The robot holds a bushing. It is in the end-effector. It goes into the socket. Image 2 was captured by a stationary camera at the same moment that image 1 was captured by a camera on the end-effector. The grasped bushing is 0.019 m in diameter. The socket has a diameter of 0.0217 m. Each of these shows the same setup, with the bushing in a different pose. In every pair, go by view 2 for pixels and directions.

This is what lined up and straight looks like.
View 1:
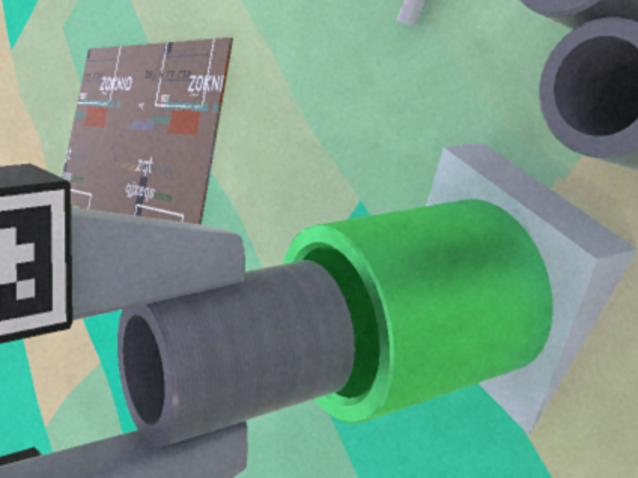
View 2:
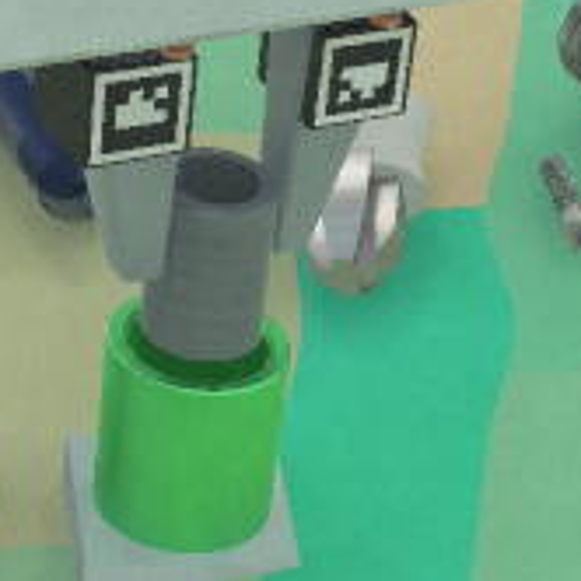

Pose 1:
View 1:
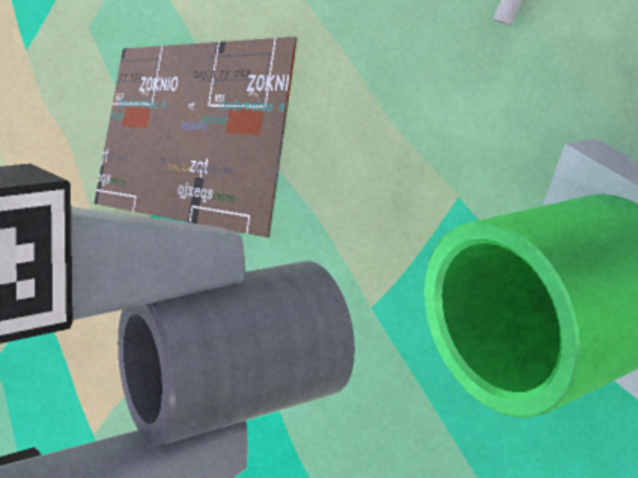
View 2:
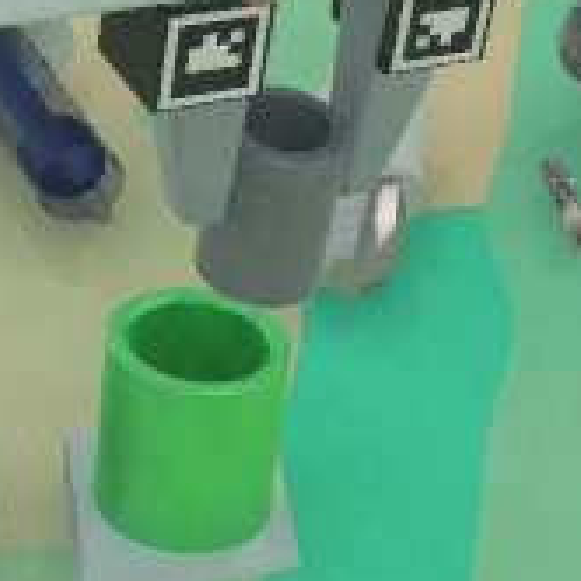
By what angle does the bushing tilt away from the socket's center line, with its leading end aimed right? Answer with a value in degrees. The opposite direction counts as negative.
-3
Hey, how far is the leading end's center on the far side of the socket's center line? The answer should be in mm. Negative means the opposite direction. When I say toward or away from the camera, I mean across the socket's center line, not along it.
-11.5
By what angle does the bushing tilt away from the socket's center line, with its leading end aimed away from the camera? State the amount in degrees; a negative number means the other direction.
5
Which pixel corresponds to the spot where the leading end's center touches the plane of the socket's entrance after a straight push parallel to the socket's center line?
[243, 387]

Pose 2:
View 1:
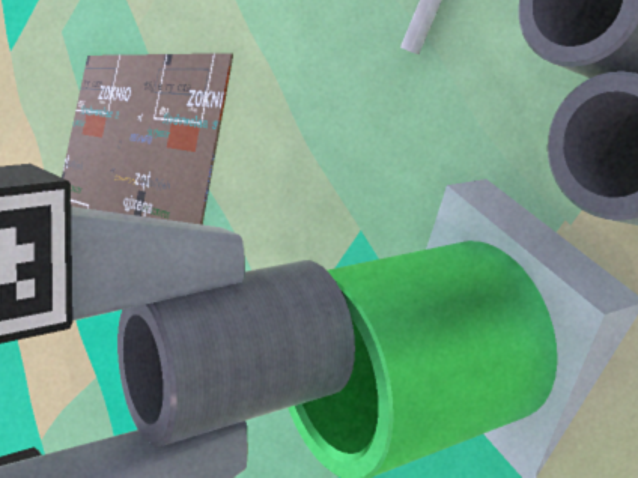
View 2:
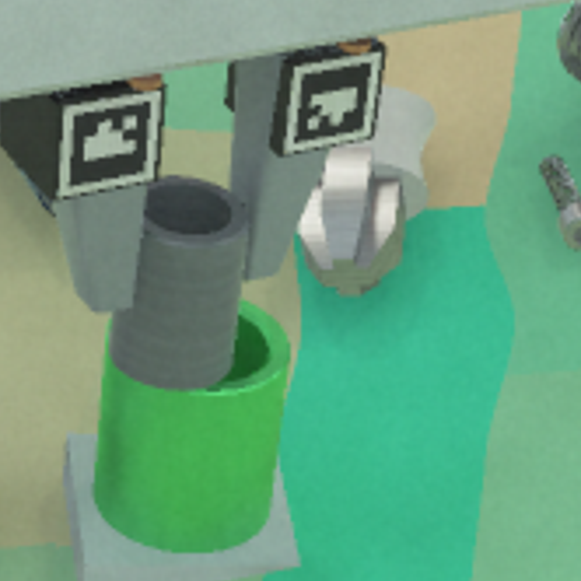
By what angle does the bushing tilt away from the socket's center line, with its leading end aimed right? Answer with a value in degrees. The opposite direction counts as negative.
0
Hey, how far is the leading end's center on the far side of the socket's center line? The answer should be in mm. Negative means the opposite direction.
-5.4
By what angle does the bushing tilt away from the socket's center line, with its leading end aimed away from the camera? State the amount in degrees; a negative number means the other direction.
0
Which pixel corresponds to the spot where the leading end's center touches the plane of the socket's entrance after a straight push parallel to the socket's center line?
[170, 354]

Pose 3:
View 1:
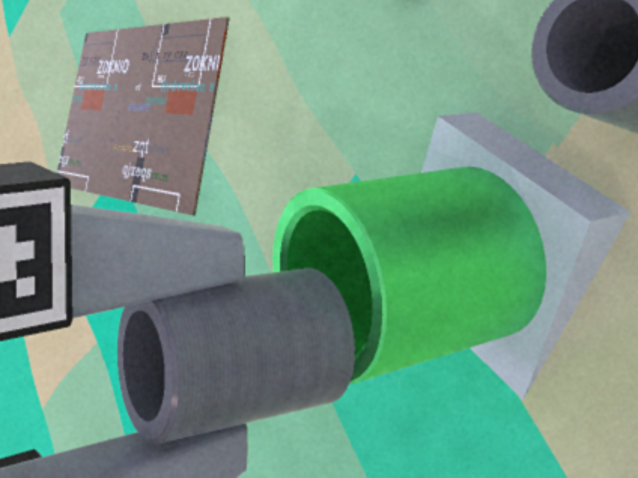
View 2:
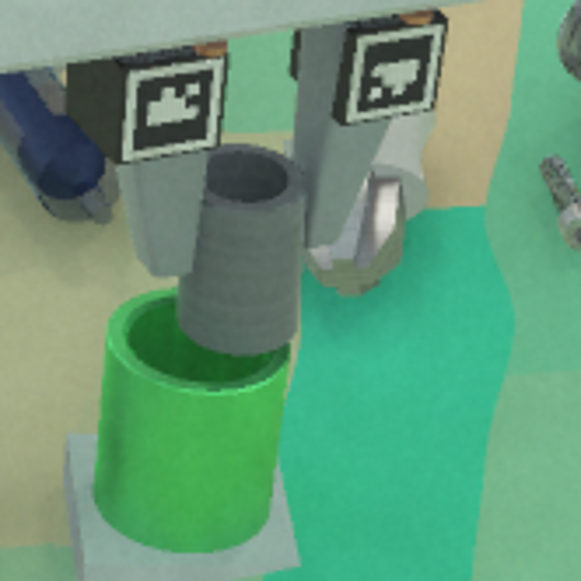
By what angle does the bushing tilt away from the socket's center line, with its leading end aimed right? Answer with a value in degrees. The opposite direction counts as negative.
3
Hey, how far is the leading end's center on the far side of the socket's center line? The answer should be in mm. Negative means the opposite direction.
4.3
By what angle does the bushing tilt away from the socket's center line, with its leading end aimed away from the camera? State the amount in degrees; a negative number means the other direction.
2
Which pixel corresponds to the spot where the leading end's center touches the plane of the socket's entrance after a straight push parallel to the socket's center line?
[237, 328]

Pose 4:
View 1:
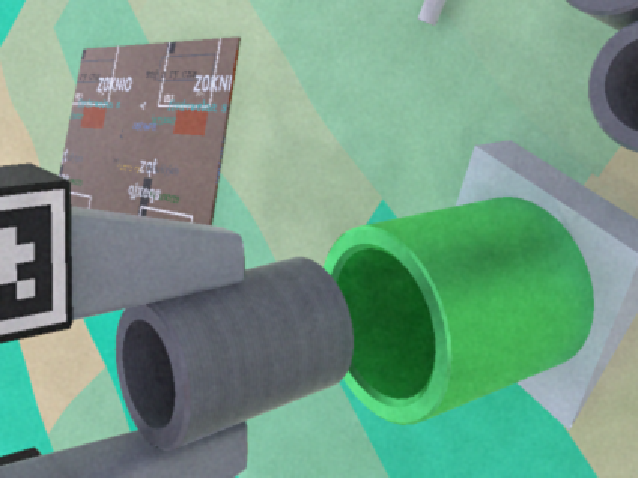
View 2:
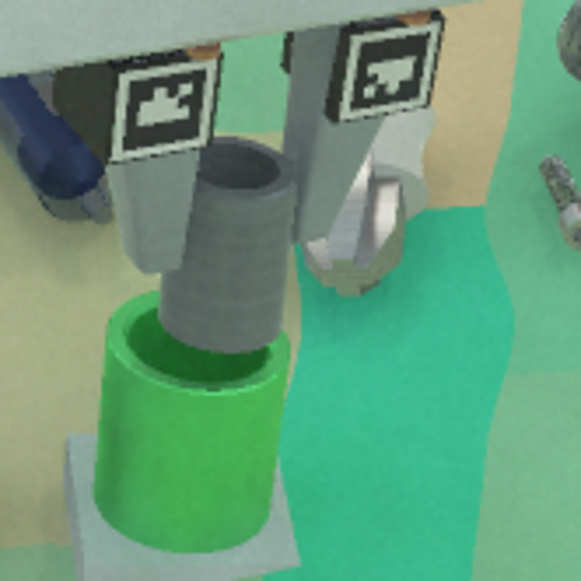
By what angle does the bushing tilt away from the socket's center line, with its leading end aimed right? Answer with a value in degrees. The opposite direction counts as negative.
1
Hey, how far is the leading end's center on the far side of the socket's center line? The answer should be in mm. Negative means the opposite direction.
-5.3
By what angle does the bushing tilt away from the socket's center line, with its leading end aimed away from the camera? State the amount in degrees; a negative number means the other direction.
-3
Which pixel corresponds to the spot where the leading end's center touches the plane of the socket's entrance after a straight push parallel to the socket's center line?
[216, 360]

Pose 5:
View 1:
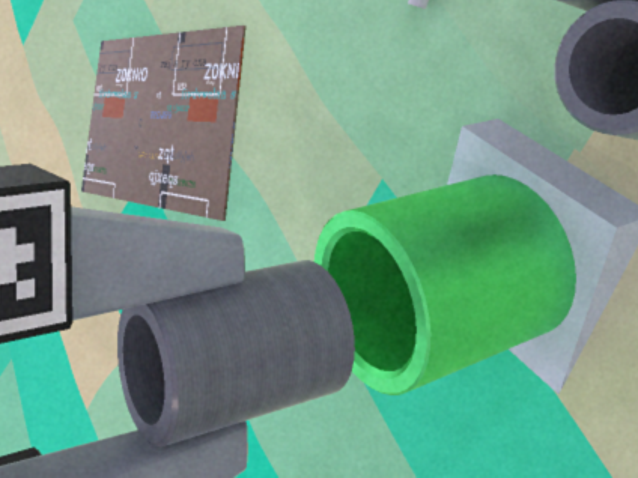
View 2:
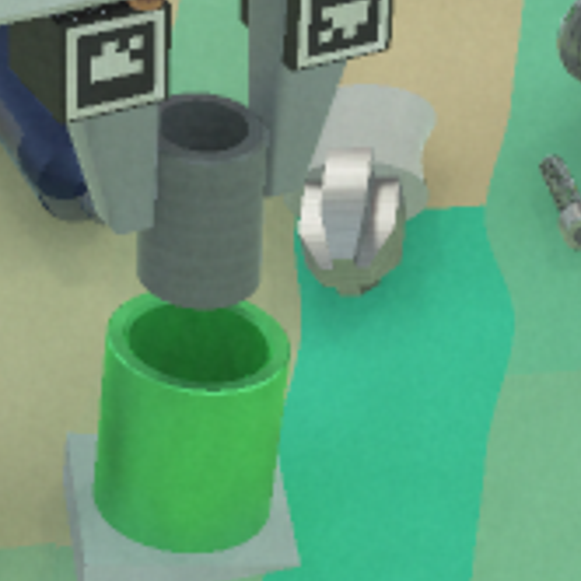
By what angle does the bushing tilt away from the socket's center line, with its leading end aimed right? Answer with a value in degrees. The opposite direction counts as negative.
3
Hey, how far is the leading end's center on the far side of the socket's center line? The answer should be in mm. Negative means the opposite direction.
1.8
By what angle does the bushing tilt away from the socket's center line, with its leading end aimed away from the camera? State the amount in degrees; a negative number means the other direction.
2
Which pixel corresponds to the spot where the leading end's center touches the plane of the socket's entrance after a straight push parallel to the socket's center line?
[192, 330]
